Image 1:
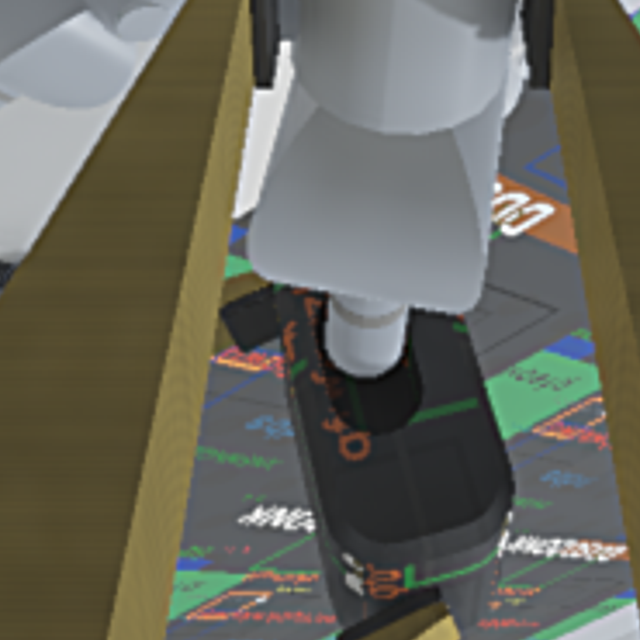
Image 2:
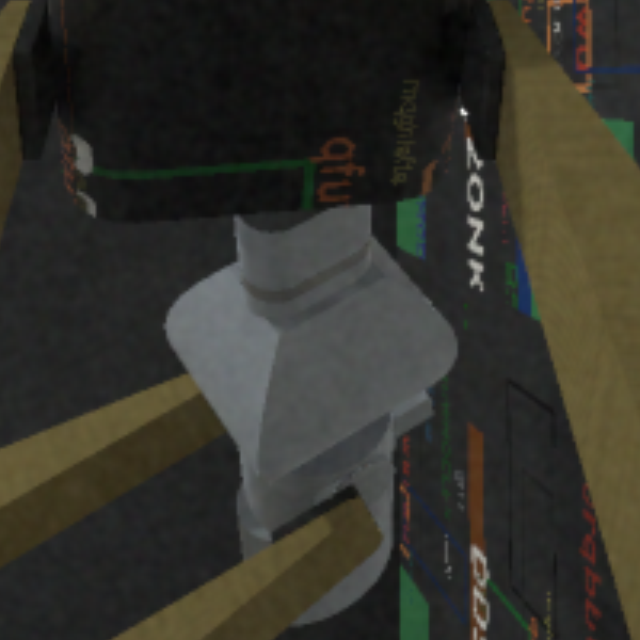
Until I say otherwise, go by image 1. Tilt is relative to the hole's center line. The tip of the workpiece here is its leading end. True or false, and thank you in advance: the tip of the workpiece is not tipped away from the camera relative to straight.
True
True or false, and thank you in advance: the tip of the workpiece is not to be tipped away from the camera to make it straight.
False
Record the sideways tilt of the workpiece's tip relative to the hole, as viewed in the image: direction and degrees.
Left, 4°
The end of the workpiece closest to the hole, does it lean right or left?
It leans left.
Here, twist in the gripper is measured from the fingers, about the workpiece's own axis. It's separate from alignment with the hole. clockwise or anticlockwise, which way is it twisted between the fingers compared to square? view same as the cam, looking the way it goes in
clockwise
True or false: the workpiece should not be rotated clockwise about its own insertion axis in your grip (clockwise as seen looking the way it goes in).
True
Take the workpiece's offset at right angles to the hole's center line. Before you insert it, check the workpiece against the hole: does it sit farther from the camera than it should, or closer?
Farther
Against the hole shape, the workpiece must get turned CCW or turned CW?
CCW
